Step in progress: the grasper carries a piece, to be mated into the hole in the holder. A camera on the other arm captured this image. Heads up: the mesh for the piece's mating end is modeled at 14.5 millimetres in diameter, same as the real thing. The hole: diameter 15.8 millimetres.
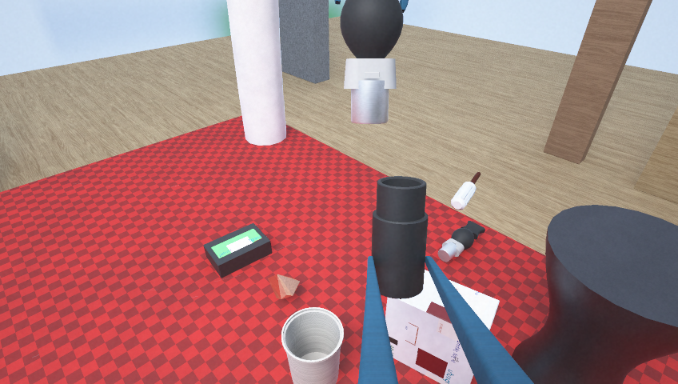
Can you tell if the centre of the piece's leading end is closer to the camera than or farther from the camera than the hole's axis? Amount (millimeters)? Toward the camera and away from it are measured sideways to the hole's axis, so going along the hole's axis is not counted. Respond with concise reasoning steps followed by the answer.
Tip at (369, 122), hole at (401, 181)
Gap along the axis ≈ 24.0 mm
Pushed straight in, it lands at (367, 181)
Its miss has a component of 1.1 px closer to the camera
Scale that way ≈ 0.6 px/mm
Offset = 1.1 / 0.6 = 1.8 mm
=> 1.8 mm closer
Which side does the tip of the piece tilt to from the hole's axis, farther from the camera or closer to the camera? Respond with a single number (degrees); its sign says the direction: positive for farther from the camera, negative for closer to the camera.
0
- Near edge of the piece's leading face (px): (368, 124)
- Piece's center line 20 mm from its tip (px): (370, 68)
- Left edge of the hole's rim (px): (382, 181)
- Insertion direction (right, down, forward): [0.00, 0.96, 0.27]
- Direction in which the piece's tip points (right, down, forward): [0.00, 0.96, 0.27]
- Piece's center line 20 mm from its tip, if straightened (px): (370, 68)
